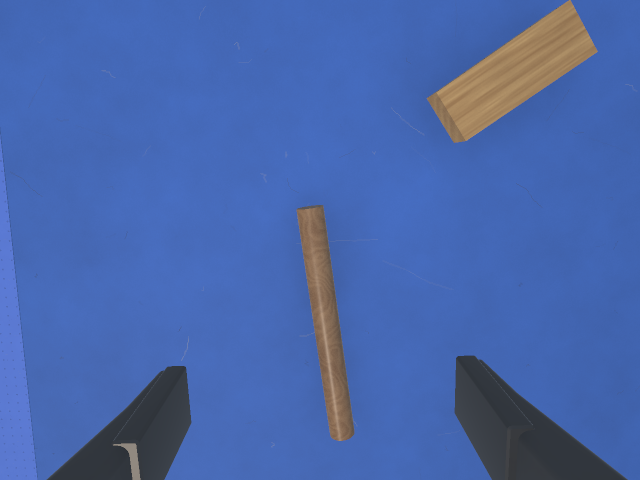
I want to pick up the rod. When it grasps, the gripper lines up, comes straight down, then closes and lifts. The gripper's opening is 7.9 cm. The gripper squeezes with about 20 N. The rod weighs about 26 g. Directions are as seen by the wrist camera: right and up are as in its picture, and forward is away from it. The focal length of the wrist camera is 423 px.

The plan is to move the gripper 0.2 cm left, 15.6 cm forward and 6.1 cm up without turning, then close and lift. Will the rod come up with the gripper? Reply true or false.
true

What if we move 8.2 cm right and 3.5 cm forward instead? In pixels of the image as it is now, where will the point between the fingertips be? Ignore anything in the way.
(537, 357)

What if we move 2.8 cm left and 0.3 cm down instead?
(228, 398)

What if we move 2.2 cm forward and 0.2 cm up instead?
(322, 361)

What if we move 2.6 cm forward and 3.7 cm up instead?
(321, 260)

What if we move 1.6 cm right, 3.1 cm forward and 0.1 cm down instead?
(364, 362)

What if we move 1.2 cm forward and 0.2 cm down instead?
(322, 383)

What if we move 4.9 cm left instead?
(158, 390)

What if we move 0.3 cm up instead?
(322, 378)
